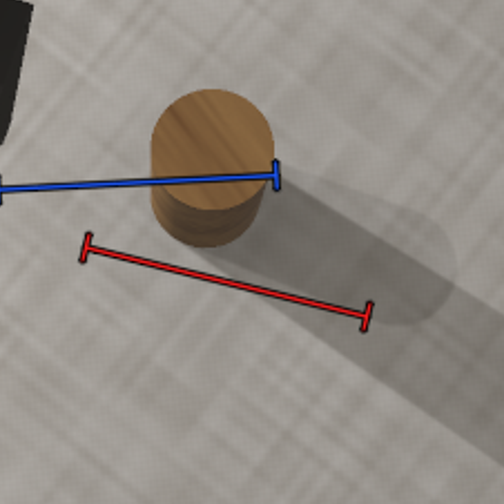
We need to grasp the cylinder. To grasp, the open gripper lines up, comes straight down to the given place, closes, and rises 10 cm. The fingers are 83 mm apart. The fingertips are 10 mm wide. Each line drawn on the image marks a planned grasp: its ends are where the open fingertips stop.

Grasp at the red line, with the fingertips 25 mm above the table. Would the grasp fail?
Yes.
